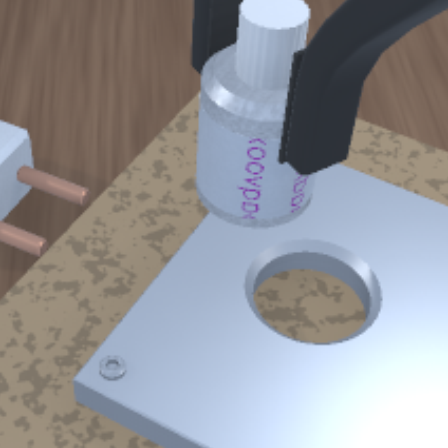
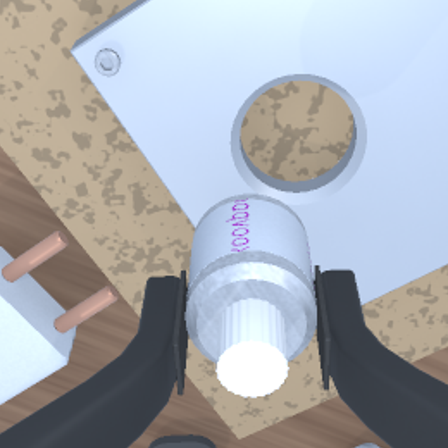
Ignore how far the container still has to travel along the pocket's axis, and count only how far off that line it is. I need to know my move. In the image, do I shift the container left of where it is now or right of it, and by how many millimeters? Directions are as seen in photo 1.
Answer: Right of it, 15.1 mm

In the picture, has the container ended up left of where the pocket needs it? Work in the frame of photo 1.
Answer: Yes

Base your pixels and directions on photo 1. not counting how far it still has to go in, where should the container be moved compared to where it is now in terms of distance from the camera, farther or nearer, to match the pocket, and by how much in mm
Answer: nearer, 1.2 mm

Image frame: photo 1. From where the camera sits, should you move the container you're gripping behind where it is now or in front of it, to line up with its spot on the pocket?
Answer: In front
